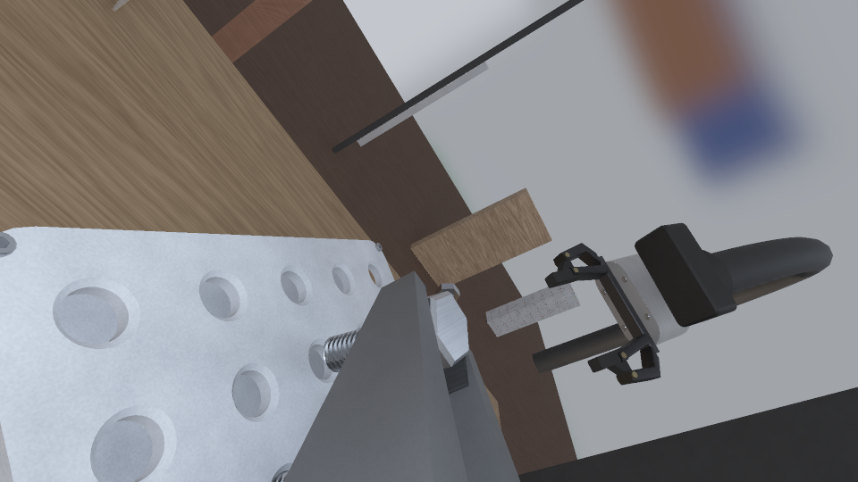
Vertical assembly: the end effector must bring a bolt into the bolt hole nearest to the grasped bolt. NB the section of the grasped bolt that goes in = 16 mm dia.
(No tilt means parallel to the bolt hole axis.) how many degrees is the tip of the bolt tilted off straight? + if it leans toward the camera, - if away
-9°
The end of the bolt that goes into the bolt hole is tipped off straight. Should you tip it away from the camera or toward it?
toward
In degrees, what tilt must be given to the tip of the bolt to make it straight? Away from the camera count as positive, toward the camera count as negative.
-9°
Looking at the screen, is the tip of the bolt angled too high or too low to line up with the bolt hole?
Too high
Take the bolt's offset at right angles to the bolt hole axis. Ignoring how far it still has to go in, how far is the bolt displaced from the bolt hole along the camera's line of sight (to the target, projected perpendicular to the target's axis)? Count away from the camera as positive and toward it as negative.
-3.7 mm
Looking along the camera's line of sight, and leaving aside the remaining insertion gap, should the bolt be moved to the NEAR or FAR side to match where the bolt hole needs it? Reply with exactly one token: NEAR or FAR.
FAR
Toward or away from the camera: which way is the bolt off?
Toward the camera
